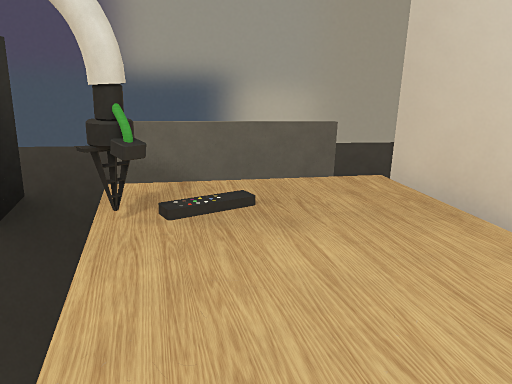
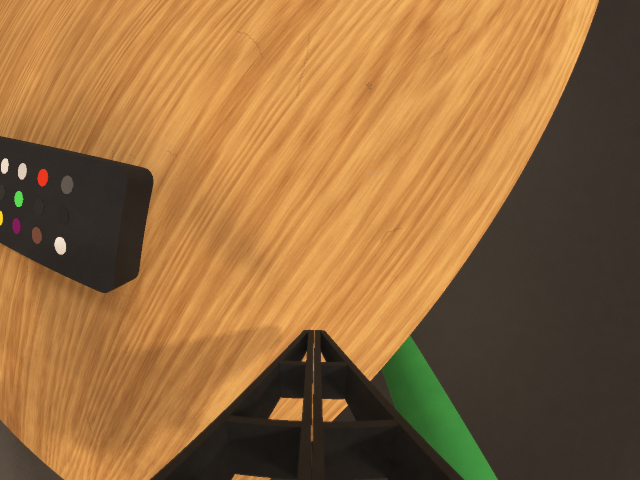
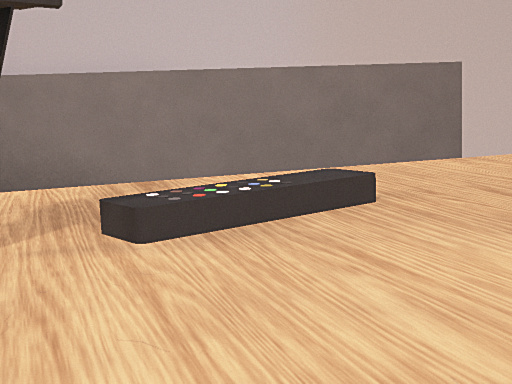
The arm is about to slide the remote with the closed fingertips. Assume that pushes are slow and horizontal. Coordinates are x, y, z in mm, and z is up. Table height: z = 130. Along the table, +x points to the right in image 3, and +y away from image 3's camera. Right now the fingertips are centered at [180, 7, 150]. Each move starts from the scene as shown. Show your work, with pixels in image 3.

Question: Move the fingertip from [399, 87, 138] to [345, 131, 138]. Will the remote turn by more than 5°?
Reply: Center of mass: [249, 200]
Path: [384, 199] to [291, 192]
Looking along the push, its line passes 44 mm right of the center of mass.
Pushing on the right turns it counterclockwise.
Answer: Yes

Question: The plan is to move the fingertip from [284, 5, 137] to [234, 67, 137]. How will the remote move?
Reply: Center of mass: [249, 200]
Path: [176, 236] to [99, 217]
Looking along the push, its line passes 84 mm left of the center of mass.
Pushing on the left turns it clockwise.
Answer: It slides, and turns clockwise by about 25° (seen from above).

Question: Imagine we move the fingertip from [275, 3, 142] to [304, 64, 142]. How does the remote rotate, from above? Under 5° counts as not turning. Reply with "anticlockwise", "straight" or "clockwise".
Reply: Center of mass: [249, 200]
Path: [156, 228] to [222, 205]
The line of the push goes through the center of mass.
The fingertip meets that side 63° from head-on, so it slides along it, and the force ends up left of the center of mass.
That turns it clockwise.
Answer: clockwise

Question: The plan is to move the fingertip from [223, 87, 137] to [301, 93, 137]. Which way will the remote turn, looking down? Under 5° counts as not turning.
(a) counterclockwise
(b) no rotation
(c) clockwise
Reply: Center of mass: [249, 200]
Path: [88, 212] to [221, 205]
Looking along the push, its line passes 2 mm right of the center of mass.
The fingertip meets that side 57° from head-on, so it slides along it, and the force ends up right of the center of mass.
That turns it counterclockwise.
Answer: a

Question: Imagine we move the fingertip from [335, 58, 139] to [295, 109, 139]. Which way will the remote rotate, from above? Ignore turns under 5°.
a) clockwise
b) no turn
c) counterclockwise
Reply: Center of mass: [249, 200]
Path: [279, 210] to [212, 198]
Looking along the push, its line passes 10 mm left of the center of mass.
Pushing on the left turns it clockwise.
Answer: a
